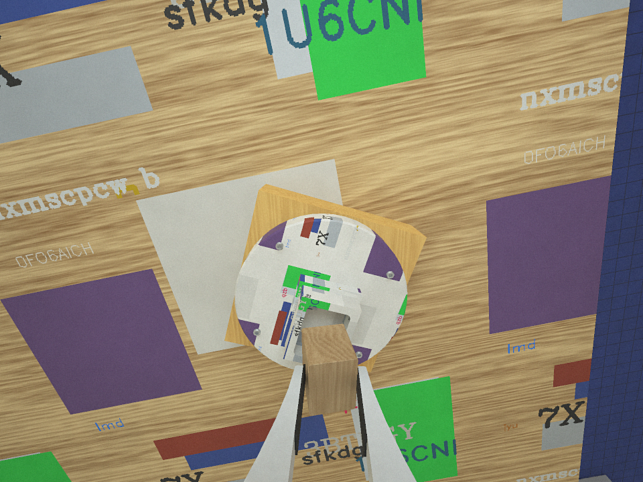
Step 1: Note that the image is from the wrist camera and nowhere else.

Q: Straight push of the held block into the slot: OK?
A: No. Swing the held block's back end 8° to the left and 3° toward the viewer, pivoting on its leading end. Turn it 17° clockwise, as seen from its back end. Then guide it straight in.
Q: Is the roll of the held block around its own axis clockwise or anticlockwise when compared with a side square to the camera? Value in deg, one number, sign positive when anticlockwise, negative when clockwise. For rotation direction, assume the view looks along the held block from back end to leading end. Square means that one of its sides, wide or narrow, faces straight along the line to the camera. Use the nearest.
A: -12
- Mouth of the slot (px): [321, 335]
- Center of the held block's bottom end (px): [323, 349]
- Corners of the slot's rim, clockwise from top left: [307, 305], [351, 315], [334, 363], [292, 354]
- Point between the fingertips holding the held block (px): [330, 372]
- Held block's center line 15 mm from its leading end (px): [329, 373]
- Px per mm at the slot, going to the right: 1.9
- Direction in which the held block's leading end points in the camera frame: [-0.18, -0.35, 0.92]
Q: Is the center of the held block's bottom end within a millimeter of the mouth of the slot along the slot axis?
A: No
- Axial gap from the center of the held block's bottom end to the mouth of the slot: 12 mm
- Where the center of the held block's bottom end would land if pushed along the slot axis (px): [322, 333]
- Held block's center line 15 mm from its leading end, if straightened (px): [324, 372]
